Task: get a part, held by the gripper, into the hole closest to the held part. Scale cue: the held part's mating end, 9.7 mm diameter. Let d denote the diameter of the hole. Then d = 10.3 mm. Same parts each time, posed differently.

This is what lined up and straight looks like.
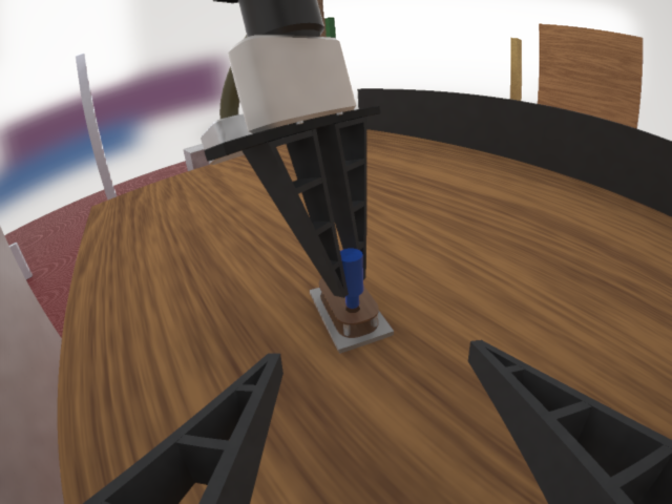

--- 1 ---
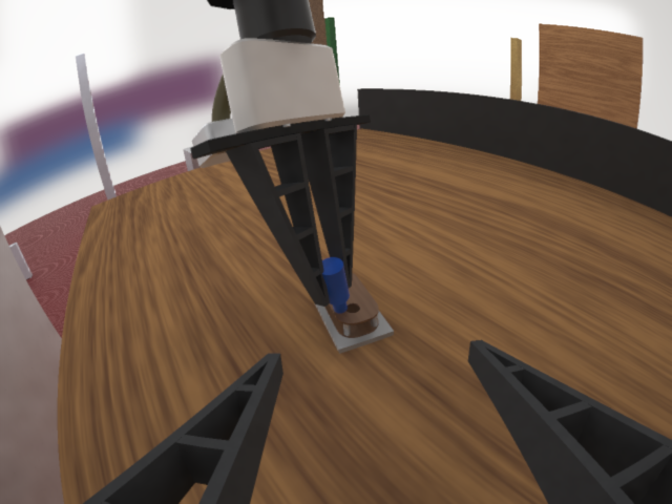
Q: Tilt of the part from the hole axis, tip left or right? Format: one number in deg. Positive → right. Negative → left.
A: 5
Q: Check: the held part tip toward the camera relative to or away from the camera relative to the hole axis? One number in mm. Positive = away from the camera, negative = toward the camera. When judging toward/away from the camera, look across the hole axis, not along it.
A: -2
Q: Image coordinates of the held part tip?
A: [340, 308]
